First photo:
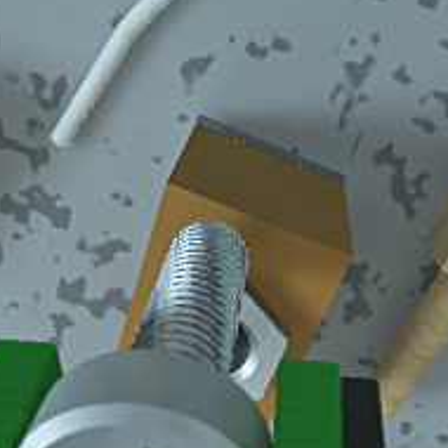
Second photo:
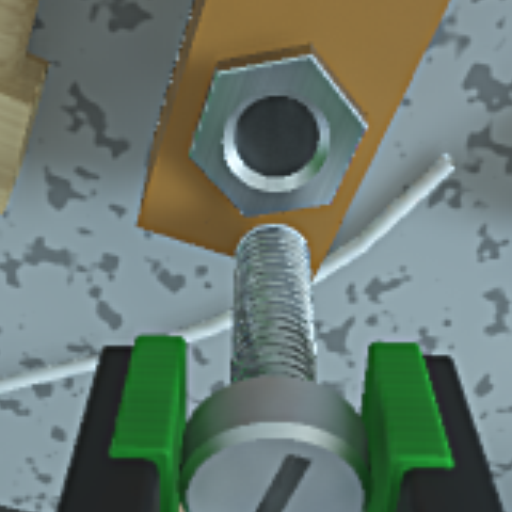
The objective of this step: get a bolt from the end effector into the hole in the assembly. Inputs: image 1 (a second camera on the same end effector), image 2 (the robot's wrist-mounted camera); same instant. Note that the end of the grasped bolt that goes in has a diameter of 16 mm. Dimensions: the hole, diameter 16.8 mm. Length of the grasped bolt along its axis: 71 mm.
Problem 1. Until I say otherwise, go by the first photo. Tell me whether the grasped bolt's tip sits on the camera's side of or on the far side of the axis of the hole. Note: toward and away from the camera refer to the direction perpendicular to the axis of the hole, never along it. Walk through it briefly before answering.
The first photo: tip at (210, 255), hole at (213, 350)
The second photo: tip at (272, 254), hole at (276, 142)
Let g be the gap along the axis, d the offset away from the first photo's camera, and s the offset to the right in the first photo
s ≈ -5.3 mm
In the first photo it looks -18.7 mm out along the axis: 0.56 g + 0.83 d + 0.03 s = -18.7
In the second photo it looks 22.5 mm out along the axis: 0.43 g - 0.87 d - 0.25 s = 22.5
Solving: g = 1.7 mm, d = -23.5 mm
Answer: camera's side
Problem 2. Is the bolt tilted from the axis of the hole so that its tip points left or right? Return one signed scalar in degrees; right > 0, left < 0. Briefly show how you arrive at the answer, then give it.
Tip at (210, 255)
50 mm back along its center line: (168, 405)
If it were straight, that would be at (168, 405)
The difference has a component of 0.0 px right
At about 7.12 px/mm, that's 0.0 / 7.12 = 0.0 mm
Its rear end leans asin(0.0 / 50) = 0° that way
Answer: 0
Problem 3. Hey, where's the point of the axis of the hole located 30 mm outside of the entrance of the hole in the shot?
(195, 436)
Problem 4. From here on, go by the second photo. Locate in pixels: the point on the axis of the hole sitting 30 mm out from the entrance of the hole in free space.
(278, 221)
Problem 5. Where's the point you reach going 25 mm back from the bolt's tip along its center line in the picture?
(273, 325)
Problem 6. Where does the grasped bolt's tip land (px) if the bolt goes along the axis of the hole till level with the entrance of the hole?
(272, 250)
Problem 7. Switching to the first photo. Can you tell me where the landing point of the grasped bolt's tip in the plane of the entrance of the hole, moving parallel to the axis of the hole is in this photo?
(211, 251)
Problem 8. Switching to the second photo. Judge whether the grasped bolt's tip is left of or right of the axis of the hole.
left
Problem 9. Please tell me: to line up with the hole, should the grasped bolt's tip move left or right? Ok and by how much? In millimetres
1.1 mm right
